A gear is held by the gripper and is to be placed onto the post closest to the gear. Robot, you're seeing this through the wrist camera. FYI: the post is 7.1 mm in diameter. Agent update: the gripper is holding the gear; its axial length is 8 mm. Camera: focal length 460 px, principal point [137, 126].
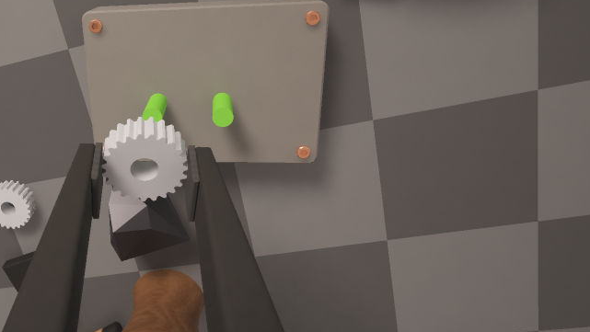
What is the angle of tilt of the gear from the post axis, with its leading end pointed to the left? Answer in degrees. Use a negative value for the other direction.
12
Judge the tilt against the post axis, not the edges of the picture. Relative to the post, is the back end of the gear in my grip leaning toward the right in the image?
Yes
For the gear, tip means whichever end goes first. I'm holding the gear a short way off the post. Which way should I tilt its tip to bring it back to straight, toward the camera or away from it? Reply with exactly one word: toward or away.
away
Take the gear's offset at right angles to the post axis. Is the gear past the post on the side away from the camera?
No
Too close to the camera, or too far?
Too close.
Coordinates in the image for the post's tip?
[152, 117]
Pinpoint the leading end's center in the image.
[144, 151]
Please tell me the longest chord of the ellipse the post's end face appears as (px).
20 px
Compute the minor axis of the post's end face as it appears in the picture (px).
19 px
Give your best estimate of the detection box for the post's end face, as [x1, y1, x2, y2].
[142, 108, 162, 126]
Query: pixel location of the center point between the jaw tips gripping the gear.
[144, 163]
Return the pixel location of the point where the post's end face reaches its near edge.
[155, 108]
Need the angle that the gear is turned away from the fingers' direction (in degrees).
0 deg
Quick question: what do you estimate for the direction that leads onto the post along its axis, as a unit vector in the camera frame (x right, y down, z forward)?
[0.16, -0.35, 0.92]
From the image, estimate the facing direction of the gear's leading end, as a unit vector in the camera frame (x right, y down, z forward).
[0.02, -0.57, 0.82]
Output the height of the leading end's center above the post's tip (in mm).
38.1 mm
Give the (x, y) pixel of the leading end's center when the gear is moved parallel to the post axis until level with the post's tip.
[160, 107]
